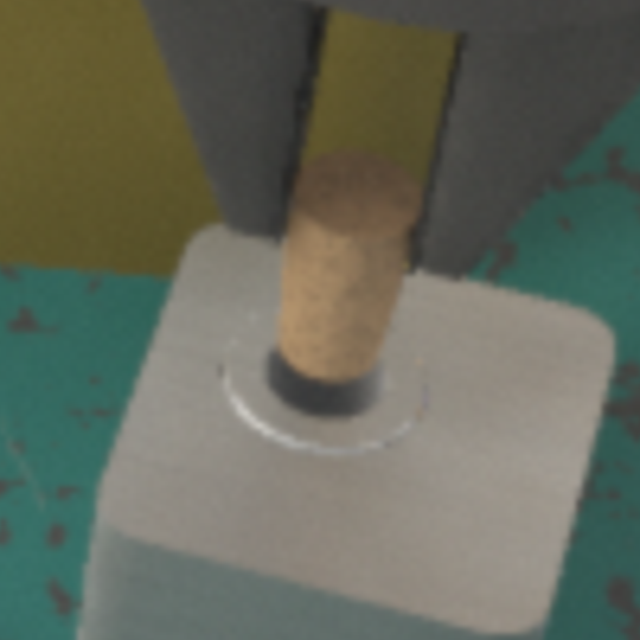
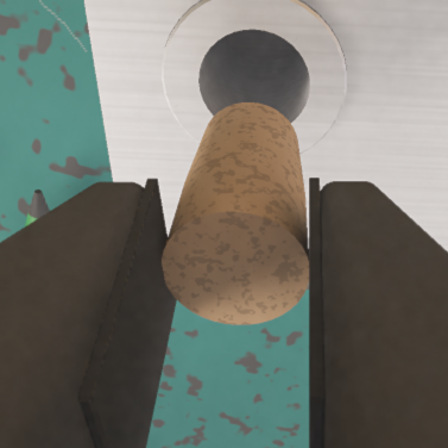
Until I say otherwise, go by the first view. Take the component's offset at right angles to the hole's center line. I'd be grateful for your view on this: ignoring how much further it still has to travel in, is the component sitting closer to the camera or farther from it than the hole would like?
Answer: closer
